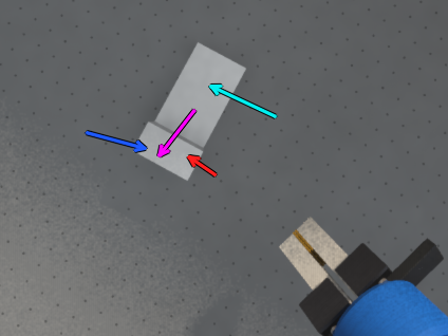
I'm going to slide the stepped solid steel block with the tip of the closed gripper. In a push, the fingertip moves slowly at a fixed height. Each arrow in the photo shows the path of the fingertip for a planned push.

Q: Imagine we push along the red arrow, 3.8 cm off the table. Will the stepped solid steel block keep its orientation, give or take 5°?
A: No
